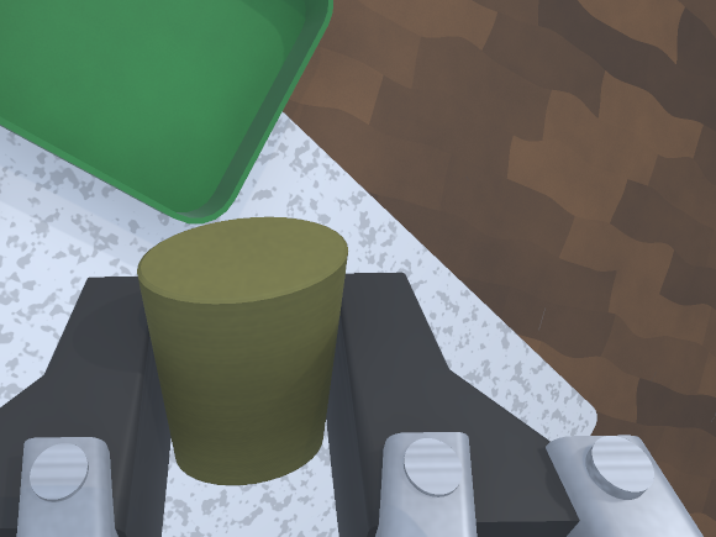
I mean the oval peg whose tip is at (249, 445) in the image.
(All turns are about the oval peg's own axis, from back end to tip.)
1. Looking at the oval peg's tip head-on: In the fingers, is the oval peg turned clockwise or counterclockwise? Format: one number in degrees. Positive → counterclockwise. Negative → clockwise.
-9
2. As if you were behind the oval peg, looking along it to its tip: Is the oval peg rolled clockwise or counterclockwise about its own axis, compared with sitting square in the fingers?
Counterclockwise
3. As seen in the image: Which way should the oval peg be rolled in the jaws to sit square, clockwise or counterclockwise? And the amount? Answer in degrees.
9° clockwise
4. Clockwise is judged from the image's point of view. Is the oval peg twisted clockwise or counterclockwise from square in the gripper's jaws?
Counterclockwise
